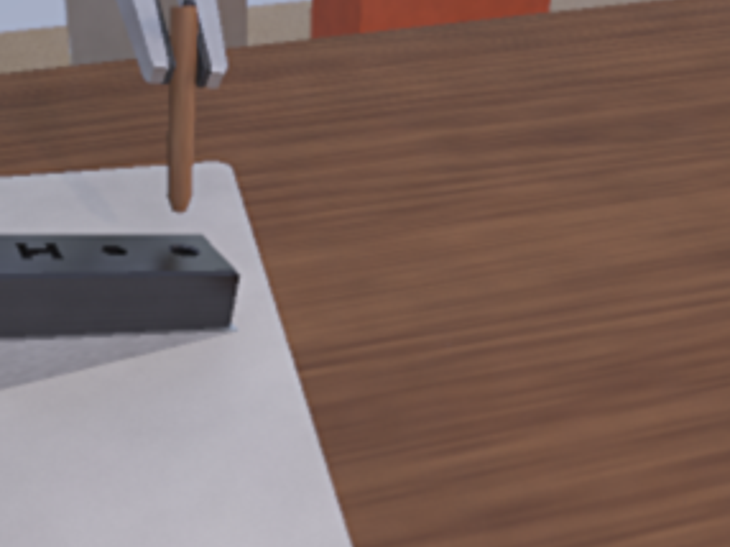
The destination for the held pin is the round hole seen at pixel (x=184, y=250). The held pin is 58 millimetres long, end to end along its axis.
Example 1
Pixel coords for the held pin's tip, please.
(179, 211)

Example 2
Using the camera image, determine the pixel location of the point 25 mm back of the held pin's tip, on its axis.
(181, 127)

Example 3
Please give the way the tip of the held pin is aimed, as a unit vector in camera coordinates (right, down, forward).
[-0.02, 0.96, 0.29]

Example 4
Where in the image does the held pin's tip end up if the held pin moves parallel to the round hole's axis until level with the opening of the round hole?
(175, 233)

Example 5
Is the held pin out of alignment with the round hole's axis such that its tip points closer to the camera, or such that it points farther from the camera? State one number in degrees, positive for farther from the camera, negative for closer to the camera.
-6

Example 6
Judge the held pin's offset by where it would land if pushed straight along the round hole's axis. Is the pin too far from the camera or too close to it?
Too far from the camera, by 12 mm.

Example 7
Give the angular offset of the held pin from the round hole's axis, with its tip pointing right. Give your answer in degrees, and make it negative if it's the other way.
+7

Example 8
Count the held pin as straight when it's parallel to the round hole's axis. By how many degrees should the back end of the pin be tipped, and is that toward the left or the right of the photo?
7°, toward the right.
